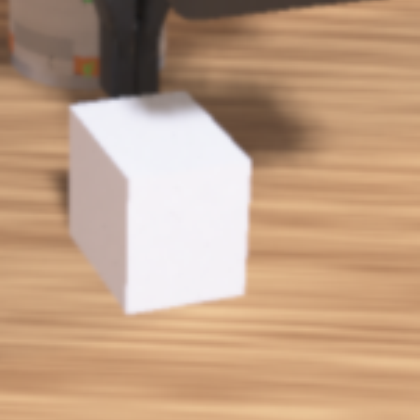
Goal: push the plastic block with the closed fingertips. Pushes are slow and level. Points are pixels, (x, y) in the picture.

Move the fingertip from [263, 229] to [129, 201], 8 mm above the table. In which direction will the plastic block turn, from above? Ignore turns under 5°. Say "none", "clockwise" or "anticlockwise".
anticlockwise
